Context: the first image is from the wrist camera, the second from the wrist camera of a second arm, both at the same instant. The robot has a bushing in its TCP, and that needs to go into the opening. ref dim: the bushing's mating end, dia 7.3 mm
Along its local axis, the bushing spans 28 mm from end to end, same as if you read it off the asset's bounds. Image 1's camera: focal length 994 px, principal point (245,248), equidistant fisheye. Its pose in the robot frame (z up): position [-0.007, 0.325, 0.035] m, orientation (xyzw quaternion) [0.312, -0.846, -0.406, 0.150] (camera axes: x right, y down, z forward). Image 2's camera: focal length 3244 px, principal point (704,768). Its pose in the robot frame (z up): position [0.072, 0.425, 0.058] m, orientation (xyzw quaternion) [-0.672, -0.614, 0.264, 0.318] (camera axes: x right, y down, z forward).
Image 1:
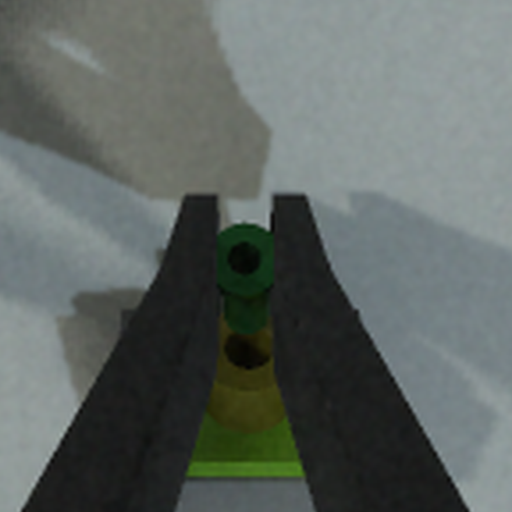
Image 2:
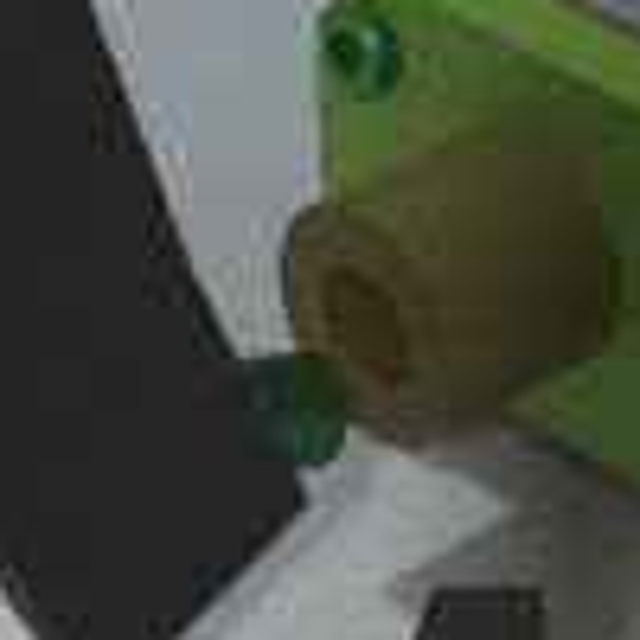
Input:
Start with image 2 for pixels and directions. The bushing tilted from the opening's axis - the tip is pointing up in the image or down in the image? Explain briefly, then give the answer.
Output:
Tip at (305,411)
10 mm back along its center line: (182,426)
If it were straight, that would be at (177,479)
The difference has a component of 44.4 px up in the image
At about 17.33 px/mm, that's 44.4 / 17.33 = 2.6 mm
Its back end leans asin(2.6 / 10) = 15° that way, so its tip points down in the image
Answer: Down
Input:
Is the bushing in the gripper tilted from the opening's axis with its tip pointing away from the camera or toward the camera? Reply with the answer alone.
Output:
Away
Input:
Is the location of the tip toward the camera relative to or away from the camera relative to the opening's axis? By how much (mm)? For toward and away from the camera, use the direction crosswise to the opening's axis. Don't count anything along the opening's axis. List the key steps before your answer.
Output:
Image 2: tip at (305,411), opening at (366,329)
Image 1: tip at (246,312), opening at (248,347)
Let g be the gap along the axis, d the offset away from image 2's camera, and s the offset downward in image 2
s ≈ 2.7 mm
In image 2 it looks 5.6 mm out along the axis: 0.84 g + 0.55 d = 5.6
In image 1 it looks -0.4 mm across the axis (right is positive): 0.74 d - 0.67 s = -0.4
Solving: g = 5.4 mm, d = 1.9 mm
Answer: Away, 1.9 mm
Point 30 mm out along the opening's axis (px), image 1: (249,227)
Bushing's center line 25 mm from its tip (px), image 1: (245,265)
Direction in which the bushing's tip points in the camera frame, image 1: [0.01, 0.31, 0.95]
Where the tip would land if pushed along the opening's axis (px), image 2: (372,375)
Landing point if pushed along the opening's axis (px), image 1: (246,331)
